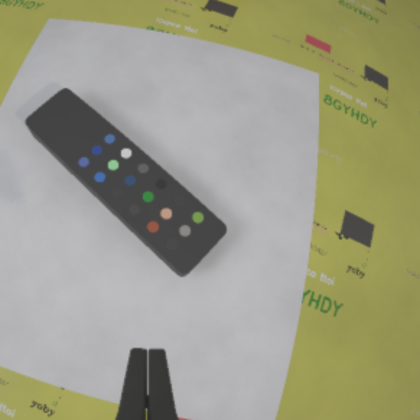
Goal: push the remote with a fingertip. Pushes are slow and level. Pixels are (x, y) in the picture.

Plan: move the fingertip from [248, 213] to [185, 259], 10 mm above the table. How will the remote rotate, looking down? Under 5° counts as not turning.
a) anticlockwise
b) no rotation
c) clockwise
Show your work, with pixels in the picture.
In the picture, it goes mostly left.
The center of mass is at [118, 174].
The push's line passes below the center of mass.
Pushing left, below the center of mass, turns it clockwise.
Answer: c
